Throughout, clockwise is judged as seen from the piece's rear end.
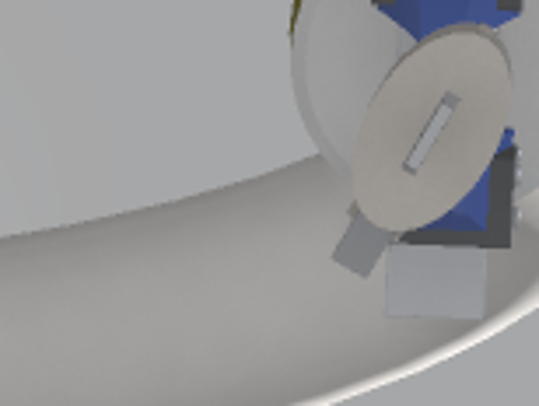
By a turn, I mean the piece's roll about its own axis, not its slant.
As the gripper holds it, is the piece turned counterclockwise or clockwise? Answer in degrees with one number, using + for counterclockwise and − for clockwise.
27.9
